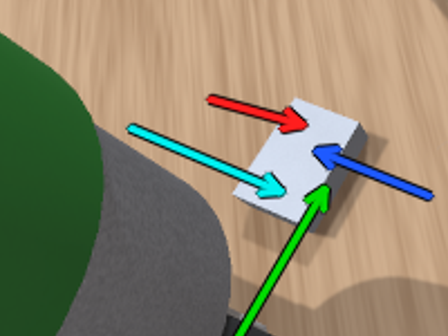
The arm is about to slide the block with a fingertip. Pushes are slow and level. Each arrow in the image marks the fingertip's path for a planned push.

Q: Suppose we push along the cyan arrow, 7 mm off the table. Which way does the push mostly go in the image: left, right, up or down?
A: right

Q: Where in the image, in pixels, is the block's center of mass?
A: (304, 164)

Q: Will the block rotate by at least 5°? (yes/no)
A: yes
